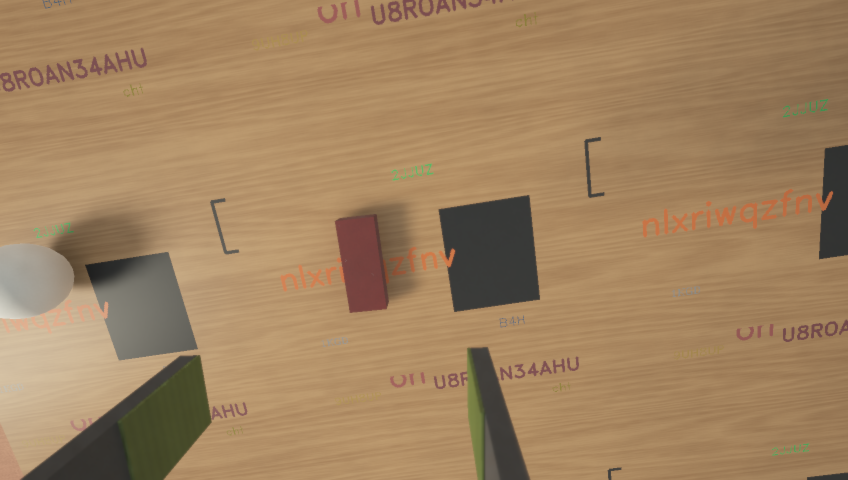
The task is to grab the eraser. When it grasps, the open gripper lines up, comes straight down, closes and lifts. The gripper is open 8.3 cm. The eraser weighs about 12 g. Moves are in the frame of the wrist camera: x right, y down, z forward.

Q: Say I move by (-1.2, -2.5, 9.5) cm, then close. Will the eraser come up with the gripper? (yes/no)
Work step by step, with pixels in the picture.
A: Open fingertips: (281, 279) and (426, 275)
Their height above the table: 1.5 cm
Way in: clear.
Between the pads: nothing. They close 0.3 cm short of it.
Answer: no

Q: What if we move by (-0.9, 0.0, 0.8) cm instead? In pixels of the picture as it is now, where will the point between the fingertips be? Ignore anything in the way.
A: (315, 376)

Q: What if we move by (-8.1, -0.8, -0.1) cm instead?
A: (79, 361)

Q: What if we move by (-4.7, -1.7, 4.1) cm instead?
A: (247, 308)

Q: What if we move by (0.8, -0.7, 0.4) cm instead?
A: (363, 359)

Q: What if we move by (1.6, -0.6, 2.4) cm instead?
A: (394, 345)

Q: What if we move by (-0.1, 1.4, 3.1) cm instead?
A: (350, 390)

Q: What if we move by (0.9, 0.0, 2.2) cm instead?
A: (375, 362)

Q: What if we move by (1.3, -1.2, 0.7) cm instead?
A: (379, 340)
